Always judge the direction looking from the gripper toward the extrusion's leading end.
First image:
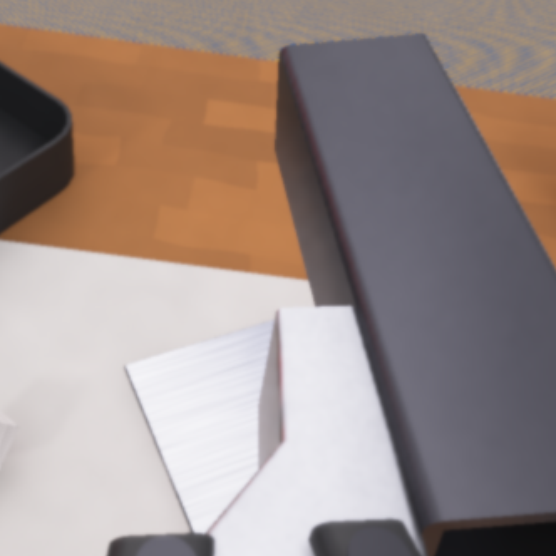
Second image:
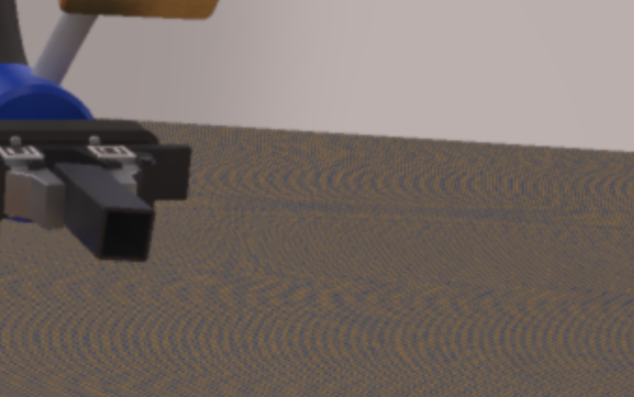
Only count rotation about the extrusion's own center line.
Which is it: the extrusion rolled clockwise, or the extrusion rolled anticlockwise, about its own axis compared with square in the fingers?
Anticlockwise
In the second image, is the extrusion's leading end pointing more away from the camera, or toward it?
Toward
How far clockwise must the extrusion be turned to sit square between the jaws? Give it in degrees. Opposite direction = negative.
+5
